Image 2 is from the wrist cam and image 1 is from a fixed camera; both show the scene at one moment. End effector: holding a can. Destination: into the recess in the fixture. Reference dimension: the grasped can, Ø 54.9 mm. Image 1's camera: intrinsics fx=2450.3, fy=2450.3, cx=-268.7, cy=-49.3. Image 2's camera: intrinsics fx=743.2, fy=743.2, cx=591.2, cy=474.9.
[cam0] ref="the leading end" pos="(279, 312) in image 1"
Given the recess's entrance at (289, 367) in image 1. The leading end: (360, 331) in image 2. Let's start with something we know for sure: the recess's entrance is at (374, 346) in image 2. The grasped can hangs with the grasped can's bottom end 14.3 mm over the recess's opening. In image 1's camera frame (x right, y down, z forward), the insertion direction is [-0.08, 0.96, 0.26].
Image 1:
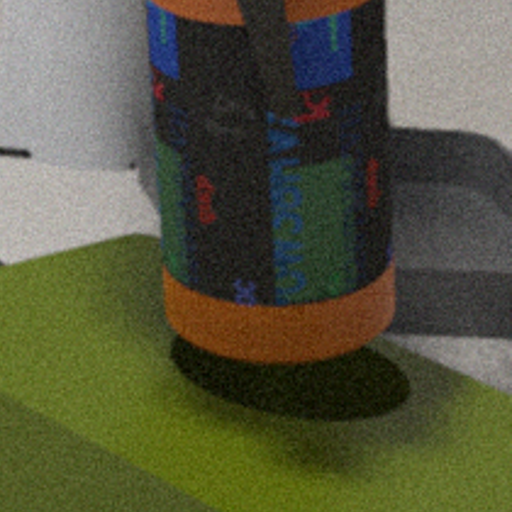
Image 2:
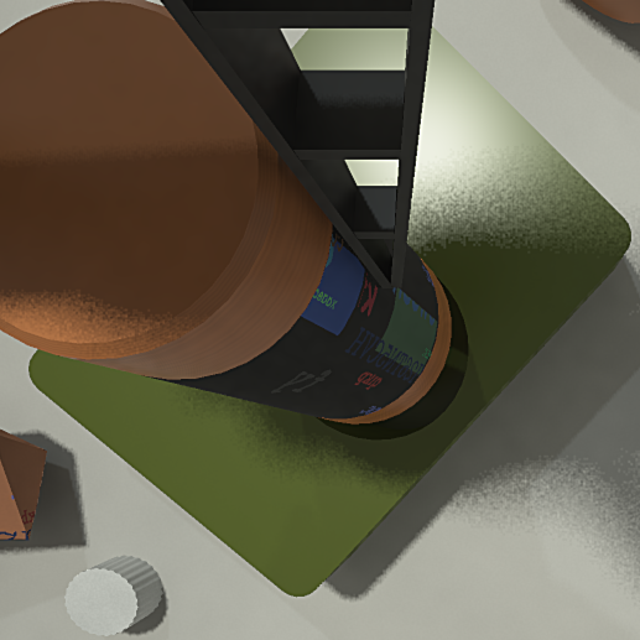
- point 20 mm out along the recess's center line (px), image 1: (300, 292)
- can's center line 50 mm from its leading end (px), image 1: (270, 126)
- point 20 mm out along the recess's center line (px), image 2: (357, 345)
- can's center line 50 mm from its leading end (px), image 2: (280, 283)
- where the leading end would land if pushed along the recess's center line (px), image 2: (372, 332)
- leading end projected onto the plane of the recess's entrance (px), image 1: (271, 366)
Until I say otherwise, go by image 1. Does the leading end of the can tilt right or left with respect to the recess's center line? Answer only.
right
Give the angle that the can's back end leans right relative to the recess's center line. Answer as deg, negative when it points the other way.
-9
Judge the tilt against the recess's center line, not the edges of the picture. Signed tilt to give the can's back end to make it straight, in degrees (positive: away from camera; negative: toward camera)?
+7°
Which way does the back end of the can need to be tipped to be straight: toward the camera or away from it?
The back end needs to be tipped away from the camera.
